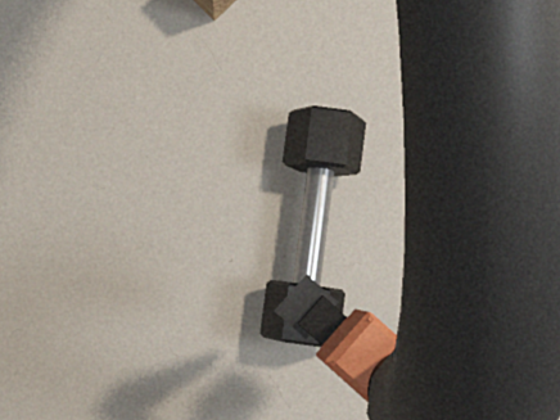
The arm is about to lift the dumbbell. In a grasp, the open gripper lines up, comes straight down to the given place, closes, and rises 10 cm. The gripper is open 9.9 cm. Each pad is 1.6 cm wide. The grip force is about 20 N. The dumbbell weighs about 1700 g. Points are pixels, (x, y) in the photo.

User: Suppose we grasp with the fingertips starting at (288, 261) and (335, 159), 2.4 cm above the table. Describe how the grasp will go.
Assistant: A finger hits the dumbbell on the way in.
